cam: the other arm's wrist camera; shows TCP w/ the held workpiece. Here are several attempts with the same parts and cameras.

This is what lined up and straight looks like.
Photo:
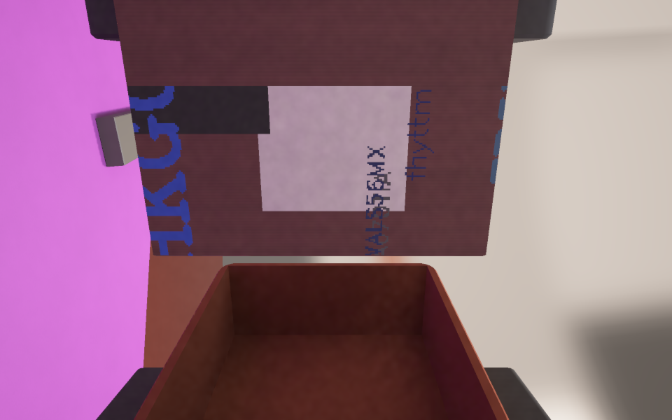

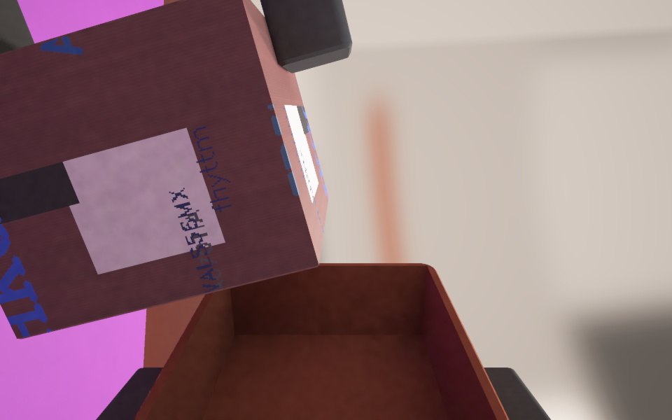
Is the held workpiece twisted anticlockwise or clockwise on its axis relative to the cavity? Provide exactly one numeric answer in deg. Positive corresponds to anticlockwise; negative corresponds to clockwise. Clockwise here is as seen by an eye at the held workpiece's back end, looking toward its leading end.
0
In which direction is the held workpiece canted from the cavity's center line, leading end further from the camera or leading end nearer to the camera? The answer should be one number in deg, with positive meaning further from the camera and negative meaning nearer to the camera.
-8
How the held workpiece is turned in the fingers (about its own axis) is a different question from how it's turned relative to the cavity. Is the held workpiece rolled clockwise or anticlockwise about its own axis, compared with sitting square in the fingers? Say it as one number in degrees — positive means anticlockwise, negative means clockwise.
0
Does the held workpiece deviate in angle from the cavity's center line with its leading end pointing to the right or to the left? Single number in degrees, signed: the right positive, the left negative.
14
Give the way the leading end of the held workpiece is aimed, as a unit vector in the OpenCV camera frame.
[0.25, 0.94, 0.22]

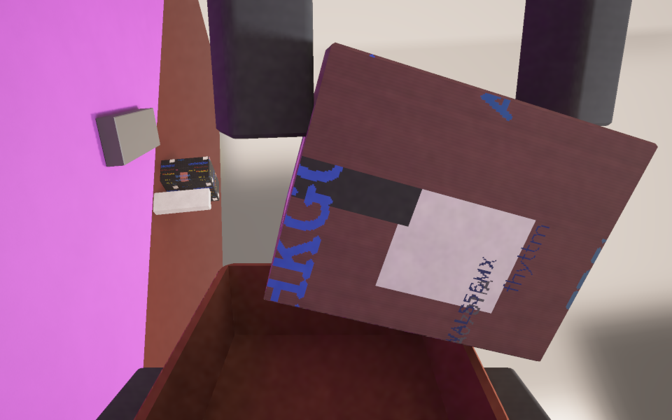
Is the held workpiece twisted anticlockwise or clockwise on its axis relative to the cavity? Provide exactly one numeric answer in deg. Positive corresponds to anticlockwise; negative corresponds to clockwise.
2
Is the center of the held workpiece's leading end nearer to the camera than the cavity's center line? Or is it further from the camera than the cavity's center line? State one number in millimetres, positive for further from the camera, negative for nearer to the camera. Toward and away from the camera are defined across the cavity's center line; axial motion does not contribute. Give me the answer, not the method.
3
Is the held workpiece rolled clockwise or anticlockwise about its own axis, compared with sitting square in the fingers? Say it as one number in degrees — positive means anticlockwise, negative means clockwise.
-21
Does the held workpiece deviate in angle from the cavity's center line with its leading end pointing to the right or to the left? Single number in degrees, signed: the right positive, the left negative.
-16
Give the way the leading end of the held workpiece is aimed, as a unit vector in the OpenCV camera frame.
[-0.28, 0.91, 0.32]

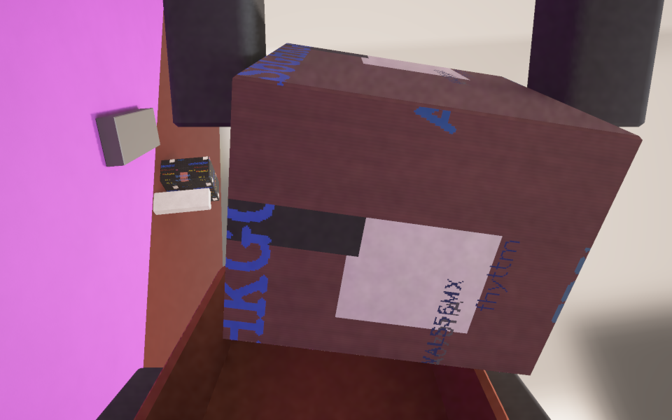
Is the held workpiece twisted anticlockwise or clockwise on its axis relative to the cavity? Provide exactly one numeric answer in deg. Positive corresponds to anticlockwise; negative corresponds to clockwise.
0
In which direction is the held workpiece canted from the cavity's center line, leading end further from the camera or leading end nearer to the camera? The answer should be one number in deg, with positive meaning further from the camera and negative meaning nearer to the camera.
7
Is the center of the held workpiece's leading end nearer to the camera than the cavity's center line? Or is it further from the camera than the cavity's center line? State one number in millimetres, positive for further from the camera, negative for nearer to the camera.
-1
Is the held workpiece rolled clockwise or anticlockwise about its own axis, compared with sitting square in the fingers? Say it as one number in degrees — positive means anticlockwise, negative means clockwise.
-1
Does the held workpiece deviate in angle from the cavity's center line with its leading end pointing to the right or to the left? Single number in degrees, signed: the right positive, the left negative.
-8
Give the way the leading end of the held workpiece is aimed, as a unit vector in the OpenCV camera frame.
[-0.14, 0.89, 0.43]

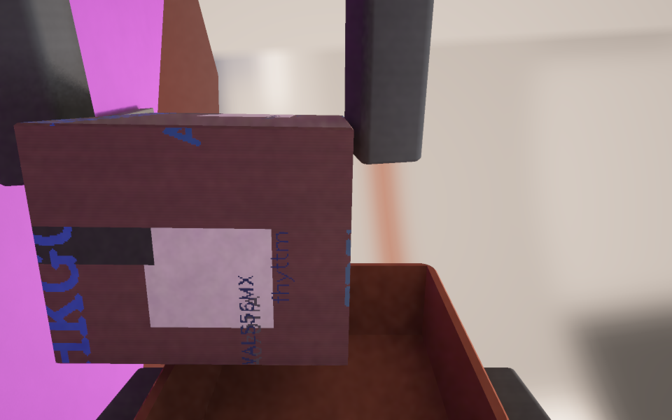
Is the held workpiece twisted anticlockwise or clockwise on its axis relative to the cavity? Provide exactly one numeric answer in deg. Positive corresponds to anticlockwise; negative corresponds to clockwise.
1
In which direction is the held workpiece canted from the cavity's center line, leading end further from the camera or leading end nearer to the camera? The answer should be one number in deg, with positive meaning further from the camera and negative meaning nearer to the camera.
-4
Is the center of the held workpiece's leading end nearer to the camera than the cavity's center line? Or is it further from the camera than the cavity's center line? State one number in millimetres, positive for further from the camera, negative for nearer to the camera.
4
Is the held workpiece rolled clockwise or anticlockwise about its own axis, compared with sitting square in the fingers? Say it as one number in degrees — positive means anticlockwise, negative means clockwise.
-11
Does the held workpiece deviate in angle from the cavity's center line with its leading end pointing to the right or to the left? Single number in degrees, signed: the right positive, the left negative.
-1
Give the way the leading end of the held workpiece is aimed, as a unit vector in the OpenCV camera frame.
[-0.02, 0.97, 0.25]

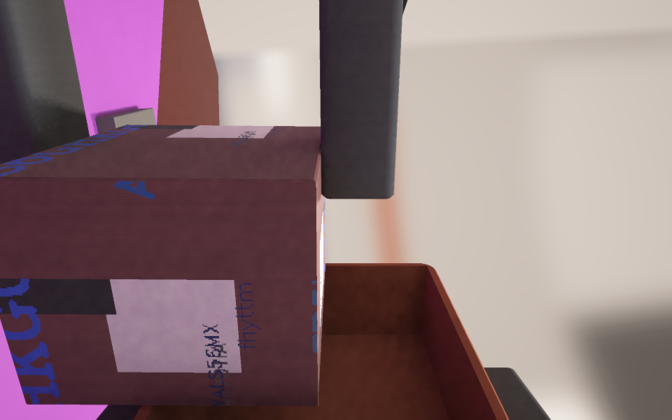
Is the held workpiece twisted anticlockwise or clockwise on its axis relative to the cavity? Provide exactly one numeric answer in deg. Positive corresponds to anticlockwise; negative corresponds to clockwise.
0
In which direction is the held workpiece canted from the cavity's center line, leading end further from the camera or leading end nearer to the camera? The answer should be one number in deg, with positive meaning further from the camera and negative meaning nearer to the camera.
1
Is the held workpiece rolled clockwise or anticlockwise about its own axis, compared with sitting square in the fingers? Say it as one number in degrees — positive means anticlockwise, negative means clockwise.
0
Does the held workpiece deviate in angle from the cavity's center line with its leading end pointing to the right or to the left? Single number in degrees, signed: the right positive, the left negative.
0
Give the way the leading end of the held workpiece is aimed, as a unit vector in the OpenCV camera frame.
[-0.01, 0.94, 0.34]

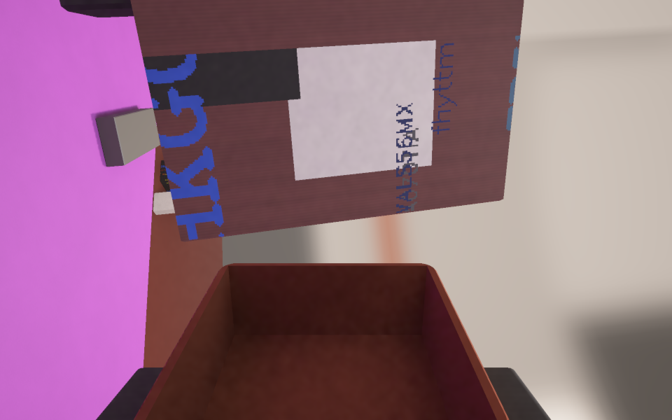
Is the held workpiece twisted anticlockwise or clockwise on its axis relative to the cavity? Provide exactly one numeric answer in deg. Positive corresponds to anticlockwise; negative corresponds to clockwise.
12
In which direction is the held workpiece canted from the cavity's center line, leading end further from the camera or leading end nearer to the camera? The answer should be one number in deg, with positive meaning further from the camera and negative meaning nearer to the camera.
3
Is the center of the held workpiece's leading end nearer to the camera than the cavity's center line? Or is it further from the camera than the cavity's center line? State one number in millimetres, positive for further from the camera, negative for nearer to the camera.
1
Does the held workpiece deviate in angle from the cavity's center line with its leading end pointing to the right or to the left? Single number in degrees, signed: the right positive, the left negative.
3
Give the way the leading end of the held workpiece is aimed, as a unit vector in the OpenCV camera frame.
[0.05, 0.93, 0.37]

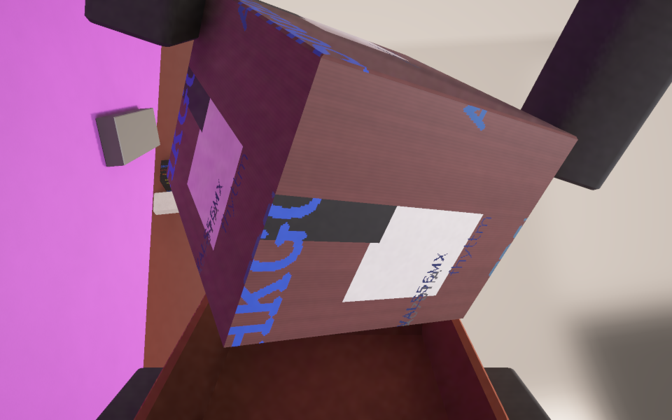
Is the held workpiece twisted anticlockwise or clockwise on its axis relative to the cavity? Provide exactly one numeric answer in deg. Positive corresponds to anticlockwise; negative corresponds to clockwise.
30
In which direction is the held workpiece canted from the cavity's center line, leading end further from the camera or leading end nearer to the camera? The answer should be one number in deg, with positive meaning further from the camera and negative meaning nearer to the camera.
8
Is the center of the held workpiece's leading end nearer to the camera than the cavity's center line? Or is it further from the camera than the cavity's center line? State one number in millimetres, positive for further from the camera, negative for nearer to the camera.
0
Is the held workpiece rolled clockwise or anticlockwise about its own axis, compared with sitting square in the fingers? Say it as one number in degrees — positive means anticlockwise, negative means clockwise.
29
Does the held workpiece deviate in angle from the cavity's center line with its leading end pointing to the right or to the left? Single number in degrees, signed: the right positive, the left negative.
-20
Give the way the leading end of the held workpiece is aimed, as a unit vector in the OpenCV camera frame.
[-0.35, 0.84, 0.41]
